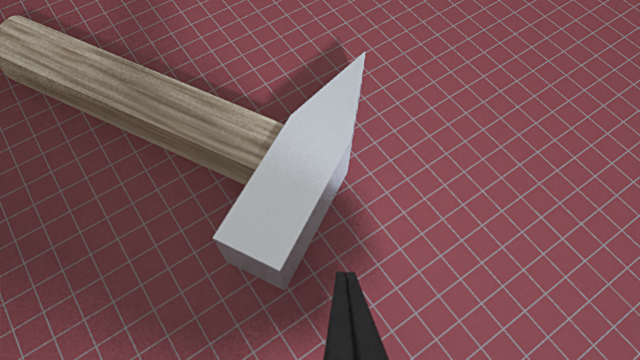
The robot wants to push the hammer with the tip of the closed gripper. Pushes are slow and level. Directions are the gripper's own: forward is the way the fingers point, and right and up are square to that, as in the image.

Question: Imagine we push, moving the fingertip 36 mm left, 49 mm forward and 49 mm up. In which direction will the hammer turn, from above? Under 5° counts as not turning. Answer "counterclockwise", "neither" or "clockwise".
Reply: clockwise

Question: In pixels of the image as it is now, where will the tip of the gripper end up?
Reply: (258, 130)
